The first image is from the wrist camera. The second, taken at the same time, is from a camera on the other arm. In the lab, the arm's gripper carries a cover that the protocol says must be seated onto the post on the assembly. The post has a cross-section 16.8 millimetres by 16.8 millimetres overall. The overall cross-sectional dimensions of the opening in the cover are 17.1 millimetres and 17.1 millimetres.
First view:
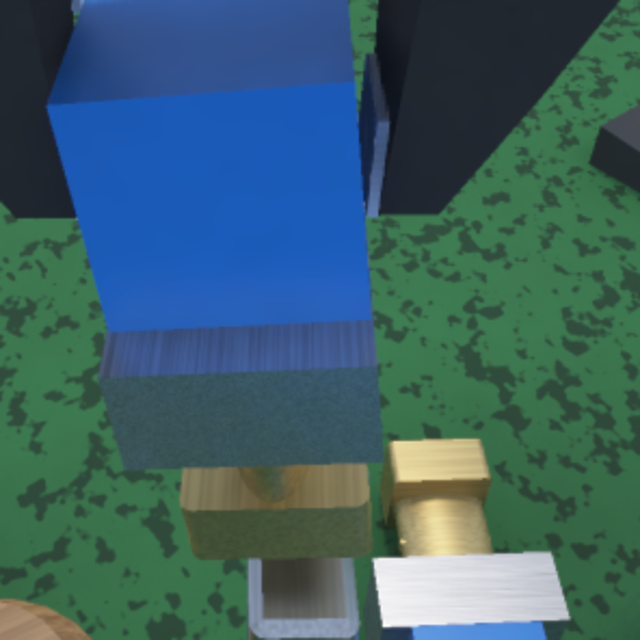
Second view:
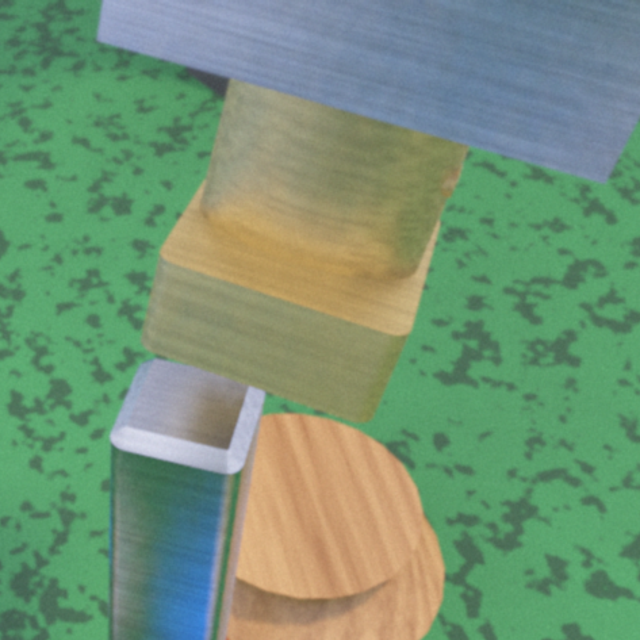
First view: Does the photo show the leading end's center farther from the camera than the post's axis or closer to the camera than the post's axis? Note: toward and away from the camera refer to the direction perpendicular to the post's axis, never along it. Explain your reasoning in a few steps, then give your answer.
The first view: leading end at (282, 480), post at (302, 576)
The second view: leading end at (277, 323), post at (189, 402)
Let g be the gap along the axis, d the offset away from the first view's camera, and s the offset to the right in the first view
s ≈ -4.2 mm
In the first view it looks 13.1 mm out along the axis: 0.42 g + 0.91 d + 0.03 s = 13.1
In the second view it looks 10.1 mm out along the axis: 0.69 g - 0.22 d - 0.68 s = 10.1
Solving: g = 13.2 mm, d = 8.4 mm
Final answer: Farther
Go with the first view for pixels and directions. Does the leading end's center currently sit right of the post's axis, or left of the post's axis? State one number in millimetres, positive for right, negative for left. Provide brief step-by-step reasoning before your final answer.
Leading end at (282, 480), post at (302, 576)
Gap along the axis ≈ 13.1 mm
Pushed straight on, it lands at (280, 522)
Its miss has a component of 26.2 px left
Scale that way ≈ 6.3 px/mm
Offset = 26.2 / 6.3 = 4.2 mm
Final answer: -4.2
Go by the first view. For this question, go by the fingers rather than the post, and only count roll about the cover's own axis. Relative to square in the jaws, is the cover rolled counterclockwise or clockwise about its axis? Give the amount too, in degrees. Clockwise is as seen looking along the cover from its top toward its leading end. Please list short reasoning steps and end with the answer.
Across its leading end, its midline runs from (198, 483) to (368, 478)
Square in the fingers, that would run from (198, 487) to (368, 473)
So it's rolled about 4° clockwise
Final answer: 4° clockwise
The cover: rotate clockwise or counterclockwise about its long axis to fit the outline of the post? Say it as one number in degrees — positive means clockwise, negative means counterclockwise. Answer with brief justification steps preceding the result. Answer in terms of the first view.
Across its leading end, its midline runs from (198, 483) to (368, 478)
Matched to the post, that would run from (198, 487) to (368, 474)
So it's rolled about 3° clockwise
Final answer: -3
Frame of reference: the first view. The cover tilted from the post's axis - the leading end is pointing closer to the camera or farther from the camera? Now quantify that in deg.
6° closer
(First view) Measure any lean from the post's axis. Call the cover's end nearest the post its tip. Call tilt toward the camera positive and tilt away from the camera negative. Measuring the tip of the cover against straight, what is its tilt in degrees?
+6°
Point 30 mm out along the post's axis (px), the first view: (311, 476)
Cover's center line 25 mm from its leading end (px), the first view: (265, 371)
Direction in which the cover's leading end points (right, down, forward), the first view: [0.13, 0.82, 0.56]
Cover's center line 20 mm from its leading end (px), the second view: (327, 171)
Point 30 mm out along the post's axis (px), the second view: (207, 206)
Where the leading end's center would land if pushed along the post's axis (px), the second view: (265, 401)
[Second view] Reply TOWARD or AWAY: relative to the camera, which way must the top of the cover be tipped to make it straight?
TOWARD
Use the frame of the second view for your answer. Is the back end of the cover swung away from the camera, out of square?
Yes
